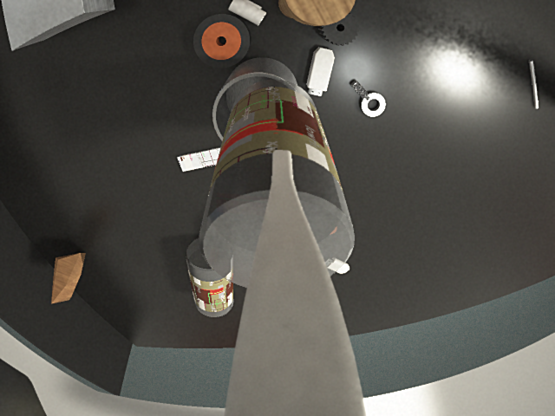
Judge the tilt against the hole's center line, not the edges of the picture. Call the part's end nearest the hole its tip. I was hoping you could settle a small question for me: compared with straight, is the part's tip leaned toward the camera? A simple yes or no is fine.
Yes

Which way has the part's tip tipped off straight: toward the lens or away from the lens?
Toward the lens, by 4.1°.

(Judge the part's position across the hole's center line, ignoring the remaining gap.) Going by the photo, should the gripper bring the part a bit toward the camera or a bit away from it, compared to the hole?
A bit away from the camera, 3.0 mm.

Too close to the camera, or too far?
Too close.

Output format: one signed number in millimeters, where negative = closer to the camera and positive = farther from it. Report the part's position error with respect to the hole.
-3.0

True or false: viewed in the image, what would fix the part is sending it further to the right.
False
